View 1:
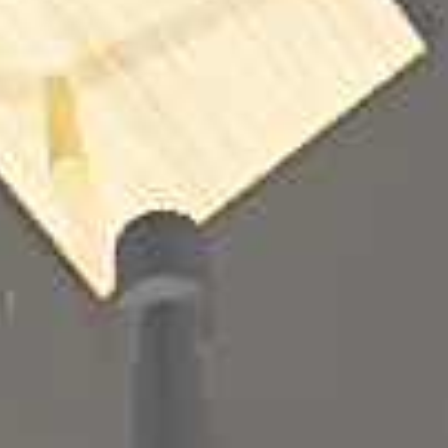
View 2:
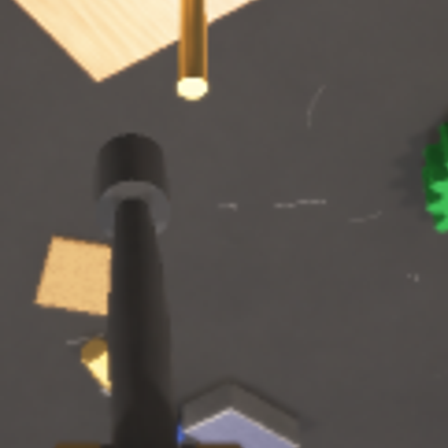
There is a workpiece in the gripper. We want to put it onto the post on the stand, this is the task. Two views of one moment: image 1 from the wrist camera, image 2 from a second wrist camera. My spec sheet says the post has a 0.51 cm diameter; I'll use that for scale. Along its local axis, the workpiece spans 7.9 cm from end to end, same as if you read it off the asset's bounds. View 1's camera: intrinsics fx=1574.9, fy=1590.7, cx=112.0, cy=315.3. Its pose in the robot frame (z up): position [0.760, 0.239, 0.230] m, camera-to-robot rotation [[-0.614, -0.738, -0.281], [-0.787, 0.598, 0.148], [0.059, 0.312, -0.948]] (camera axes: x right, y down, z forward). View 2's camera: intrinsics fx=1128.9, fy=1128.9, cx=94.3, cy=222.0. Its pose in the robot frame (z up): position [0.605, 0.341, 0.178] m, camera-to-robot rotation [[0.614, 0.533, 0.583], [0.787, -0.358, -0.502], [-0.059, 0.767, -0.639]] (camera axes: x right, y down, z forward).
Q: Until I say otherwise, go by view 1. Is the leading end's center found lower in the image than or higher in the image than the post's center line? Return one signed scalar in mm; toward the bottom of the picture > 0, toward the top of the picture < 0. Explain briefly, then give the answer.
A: Leading end at [162, 250], post at [69, 177]
Gap along the axis ≈ 22.3 mm
Pushed straight on, it lands at [147, 203]
Its miss has a component of 27.5 px toward the bottom of the picture
Scale that way ≈ 7.58 px/mm
Offset = 27.5 / 7.58 = 3.6 mm
Answer: +3.6
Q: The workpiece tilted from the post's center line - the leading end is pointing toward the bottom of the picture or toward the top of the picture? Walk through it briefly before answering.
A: Leading end at [162, 250]
30 mm back along its center line: [169, 409]
If it were straight, that would be at [189, 334]
The difference has a component of 78.3 px toward the bottom of the picture
At about 9.48 px/mm, that's 78.3 / 9.48 = 8.3 mm
Its back end leans asin(8.3 / 30) = 16° that way, so its leading end points toward the top of the picture
Answer: Up
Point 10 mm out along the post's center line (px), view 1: [71, 195]
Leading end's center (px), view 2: [130, 163]
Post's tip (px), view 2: [192, 87]
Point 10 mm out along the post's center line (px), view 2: [192, 127]
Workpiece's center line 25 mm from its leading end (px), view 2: [135, 254]
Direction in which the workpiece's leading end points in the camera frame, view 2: [0.00, -0.56, 0.83]
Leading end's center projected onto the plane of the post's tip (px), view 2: [135, 69]
